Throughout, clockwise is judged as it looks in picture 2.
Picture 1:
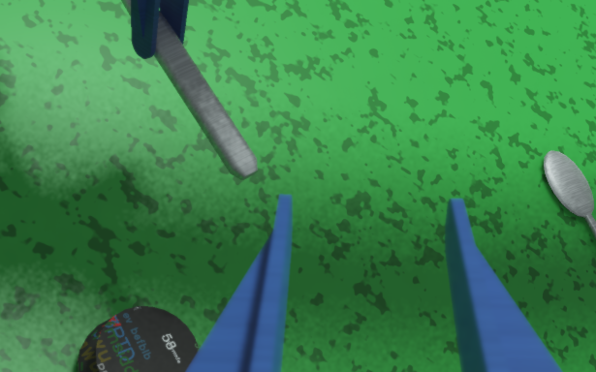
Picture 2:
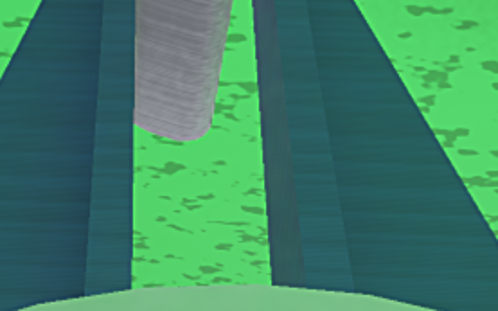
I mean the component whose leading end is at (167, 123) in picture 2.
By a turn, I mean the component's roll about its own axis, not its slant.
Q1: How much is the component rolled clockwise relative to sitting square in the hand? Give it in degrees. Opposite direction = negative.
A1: +16
